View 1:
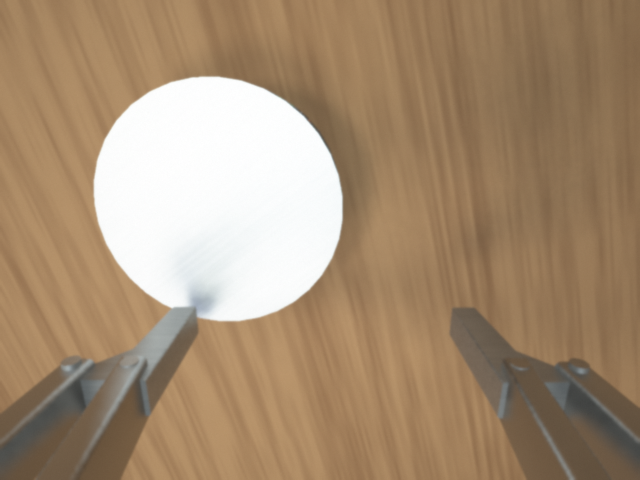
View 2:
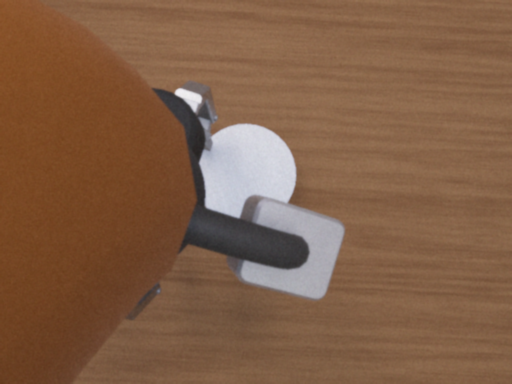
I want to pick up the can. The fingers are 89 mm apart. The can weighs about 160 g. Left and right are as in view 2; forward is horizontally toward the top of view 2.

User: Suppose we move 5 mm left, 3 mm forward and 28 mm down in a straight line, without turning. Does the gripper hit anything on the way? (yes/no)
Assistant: yes
